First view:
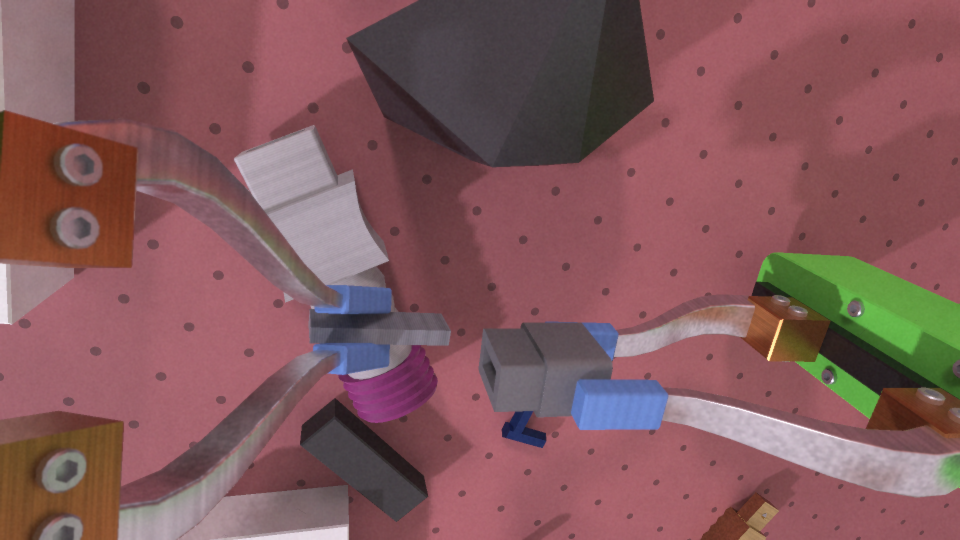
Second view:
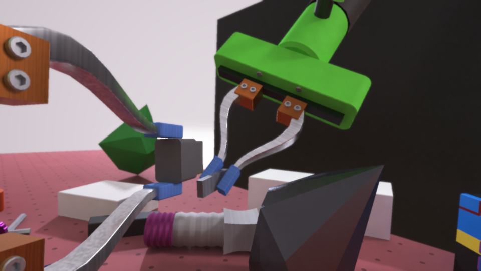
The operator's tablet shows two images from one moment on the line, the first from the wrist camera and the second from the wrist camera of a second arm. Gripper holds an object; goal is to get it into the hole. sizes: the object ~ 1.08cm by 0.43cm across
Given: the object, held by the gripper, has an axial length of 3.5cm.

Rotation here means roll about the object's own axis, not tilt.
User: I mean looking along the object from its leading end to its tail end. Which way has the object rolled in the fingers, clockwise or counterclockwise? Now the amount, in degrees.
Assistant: Counterclockwise, 23°

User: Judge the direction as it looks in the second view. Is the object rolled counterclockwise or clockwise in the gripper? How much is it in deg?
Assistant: Counterclockwise, 23°

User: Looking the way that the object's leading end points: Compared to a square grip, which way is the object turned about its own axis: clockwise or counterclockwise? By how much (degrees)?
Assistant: Clockwise, 23°

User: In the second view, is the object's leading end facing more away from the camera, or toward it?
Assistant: Toward

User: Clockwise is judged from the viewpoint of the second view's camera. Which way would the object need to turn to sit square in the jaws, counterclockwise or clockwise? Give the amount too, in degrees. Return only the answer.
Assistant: Clockwise, 23°
